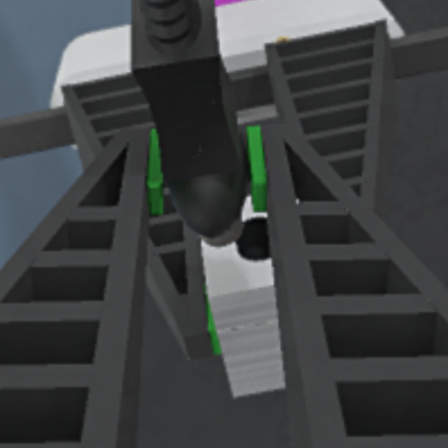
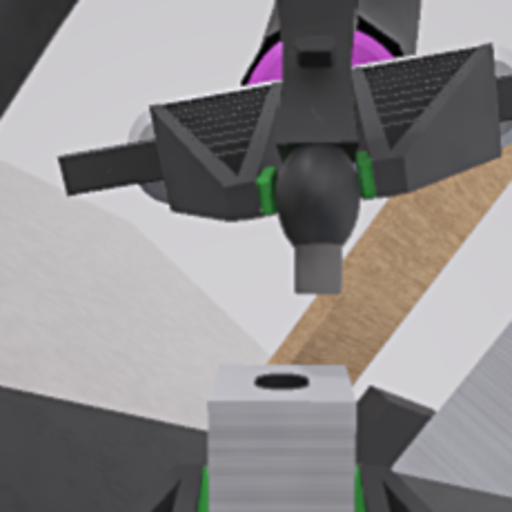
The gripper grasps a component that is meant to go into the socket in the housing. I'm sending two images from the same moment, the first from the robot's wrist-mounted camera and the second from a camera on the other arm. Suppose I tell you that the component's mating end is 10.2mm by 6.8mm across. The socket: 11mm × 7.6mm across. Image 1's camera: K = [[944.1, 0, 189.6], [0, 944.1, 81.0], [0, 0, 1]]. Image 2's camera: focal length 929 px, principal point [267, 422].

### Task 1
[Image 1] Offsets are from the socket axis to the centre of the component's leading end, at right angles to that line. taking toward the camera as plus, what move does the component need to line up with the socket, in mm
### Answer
-7.0 mm
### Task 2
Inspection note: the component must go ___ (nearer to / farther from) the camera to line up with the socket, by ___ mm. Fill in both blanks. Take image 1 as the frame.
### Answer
Farther from, 7.0 mm
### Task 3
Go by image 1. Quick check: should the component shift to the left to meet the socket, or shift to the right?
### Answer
It should shift to the right.
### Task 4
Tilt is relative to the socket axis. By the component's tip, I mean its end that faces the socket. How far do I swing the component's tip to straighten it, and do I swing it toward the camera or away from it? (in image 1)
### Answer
9°, toward the camera
